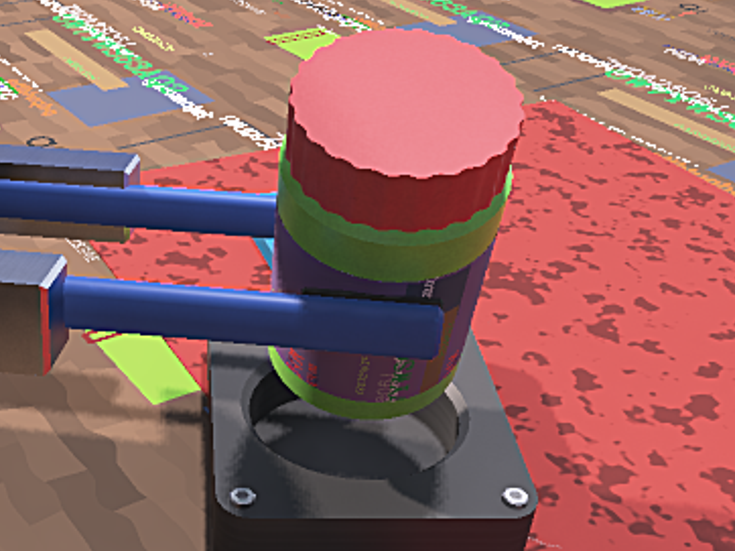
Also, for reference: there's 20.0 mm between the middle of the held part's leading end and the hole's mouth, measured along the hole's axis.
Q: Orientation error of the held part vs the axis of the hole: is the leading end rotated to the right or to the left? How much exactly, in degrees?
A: Left, 2°
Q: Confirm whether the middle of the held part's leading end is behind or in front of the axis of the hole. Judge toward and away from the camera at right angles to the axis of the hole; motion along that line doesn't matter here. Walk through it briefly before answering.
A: Leading end at (362, 348), hole at (354, 405)
Gap along the axis ≈ 20.0 mm
Pushed straight in, it lands at (352, 420)
Its miss has a component of 15.2 px toward the viewer
Scale that way ≈ 2.57 px/mm
Offset = 15.2 / 2.57 = 5.9 mm
Final answer: In front
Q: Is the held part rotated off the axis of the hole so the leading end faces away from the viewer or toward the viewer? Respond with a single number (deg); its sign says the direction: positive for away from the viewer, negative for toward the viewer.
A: 17
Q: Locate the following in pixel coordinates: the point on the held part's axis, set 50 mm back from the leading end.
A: (393, 172)
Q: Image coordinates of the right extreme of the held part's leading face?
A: (448, 360)
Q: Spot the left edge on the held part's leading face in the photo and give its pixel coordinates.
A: (277, 336)
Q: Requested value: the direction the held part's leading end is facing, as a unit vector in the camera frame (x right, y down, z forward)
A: [0.00, 0.58, 0.81]
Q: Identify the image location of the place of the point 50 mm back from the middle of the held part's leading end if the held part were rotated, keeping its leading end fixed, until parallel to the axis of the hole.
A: (390, 130)
